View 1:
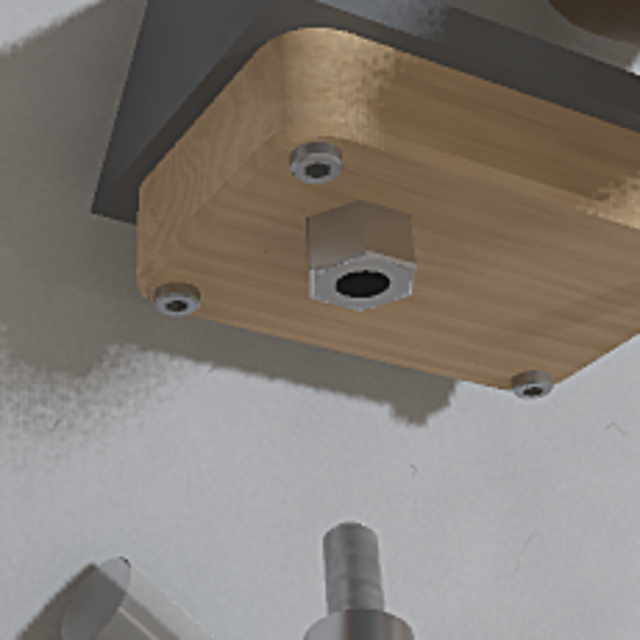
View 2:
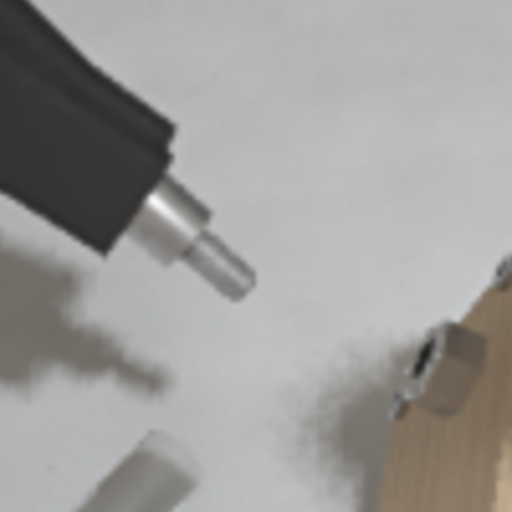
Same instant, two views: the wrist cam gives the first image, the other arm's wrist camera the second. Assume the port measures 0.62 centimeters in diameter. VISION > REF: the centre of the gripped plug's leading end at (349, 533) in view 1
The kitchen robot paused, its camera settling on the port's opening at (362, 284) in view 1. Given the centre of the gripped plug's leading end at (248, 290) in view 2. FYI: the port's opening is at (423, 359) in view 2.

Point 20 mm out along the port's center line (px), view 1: (381, 463)
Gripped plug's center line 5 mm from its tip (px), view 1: (353, 580)
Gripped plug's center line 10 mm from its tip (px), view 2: (193, 244)
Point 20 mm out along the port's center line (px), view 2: (295, 300)
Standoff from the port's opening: 26.0 mm
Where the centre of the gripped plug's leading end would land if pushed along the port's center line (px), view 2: (412, 365)
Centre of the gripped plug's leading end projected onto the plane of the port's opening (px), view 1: (328, 296)
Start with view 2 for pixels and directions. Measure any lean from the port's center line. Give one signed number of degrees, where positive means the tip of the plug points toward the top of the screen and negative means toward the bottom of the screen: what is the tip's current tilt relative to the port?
-15.5
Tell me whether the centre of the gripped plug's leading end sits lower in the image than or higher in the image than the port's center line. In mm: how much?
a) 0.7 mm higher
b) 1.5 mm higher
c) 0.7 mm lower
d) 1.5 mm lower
d
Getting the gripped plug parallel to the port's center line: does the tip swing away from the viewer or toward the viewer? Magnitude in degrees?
2.8° toward
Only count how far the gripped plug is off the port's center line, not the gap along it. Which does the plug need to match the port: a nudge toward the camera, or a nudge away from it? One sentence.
It needs a nudge toward the camera.
